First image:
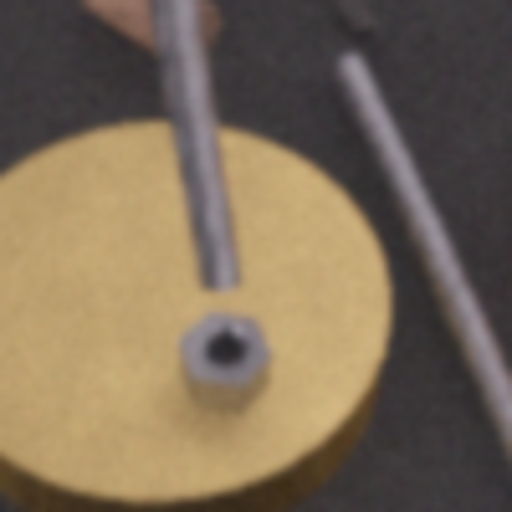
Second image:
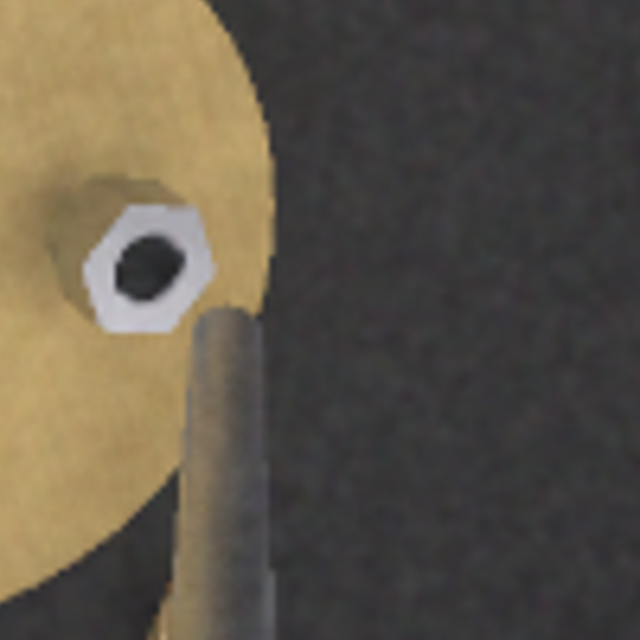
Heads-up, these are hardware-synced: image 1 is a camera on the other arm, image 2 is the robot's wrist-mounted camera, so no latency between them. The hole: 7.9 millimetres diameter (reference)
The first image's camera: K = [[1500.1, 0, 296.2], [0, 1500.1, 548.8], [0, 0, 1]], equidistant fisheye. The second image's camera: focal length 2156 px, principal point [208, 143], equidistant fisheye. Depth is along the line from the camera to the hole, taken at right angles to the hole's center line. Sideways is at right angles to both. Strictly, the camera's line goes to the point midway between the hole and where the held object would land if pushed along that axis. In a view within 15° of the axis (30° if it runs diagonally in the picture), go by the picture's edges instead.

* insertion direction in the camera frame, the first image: [-0.04, 0.44, 0.90]
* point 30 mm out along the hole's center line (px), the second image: [286, 376]
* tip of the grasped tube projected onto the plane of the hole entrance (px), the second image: [144, 274]
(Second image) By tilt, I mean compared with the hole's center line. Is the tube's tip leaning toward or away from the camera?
It's leaning away from the camera.
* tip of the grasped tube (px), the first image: [221, 283]
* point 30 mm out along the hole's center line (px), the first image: [225, 245]
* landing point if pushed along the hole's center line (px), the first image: [221, 345]
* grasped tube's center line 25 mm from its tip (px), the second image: [225, 423]
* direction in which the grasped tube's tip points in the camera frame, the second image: [0.02, -0.22, 0.98]
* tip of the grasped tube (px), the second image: [227, 340]
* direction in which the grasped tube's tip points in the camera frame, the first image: [0.13, 0.81, 0.57]
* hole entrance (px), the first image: [225, 347]
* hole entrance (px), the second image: [149, 269]
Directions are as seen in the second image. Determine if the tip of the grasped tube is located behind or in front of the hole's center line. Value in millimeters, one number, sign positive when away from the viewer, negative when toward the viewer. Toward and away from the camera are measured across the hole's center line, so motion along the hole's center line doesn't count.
-0.3
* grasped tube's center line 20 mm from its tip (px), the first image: [202, 173]
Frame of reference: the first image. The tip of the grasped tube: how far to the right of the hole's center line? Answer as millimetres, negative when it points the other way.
-0.7
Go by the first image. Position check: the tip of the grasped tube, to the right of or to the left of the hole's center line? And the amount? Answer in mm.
0.7 mm left
